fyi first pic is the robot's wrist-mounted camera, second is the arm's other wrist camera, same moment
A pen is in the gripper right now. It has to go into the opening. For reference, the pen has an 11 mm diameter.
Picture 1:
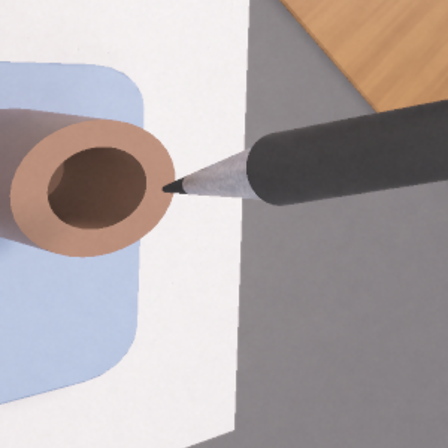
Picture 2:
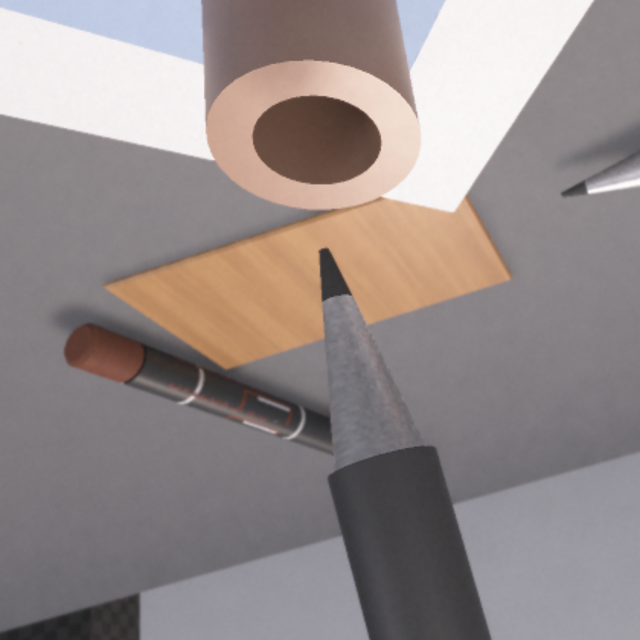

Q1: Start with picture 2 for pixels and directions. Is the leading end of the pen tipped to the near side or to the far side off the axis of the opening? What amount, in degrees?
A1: 13.0° to the near side
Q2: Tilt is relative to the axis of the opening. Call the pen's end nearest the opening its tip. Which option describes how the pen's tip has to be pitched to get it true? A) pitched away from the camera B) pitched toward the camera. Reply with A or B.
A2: A
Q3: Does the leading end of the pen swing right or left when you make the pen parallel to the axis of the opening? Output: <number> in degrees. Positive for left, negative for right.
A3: -8.1
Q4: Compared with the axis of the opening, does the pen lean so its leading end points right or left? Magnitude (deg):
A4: 8.1° left
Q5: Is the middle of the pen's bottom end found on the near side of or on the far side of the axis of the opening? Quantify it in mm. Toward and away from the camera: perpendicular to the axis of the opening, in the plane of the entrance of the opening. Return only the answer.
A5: 3.7 mm to the far side
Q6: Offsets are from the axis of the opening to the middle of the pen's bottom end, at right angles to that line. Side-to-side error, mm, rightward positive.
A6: -0.7 mm
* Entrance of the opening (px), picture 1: (99, 187)
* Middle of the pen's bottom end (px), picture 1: (165, 189)
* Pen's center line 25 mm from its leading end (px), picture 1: (285, 168)
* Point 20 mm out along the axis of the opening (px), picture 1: (167, 202)
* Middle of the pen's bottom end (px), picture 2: (324, 250)
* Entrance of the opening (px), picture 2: (318, 142)
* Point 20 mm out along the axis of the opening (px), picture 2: (335, 292)
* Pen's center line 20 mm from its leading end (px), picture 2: (372, 426)
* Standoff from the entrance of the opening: 11.8 mm
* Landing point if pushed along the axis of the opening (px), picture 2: (314, 167)
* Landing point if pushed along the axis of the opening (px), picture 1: (126, 181)
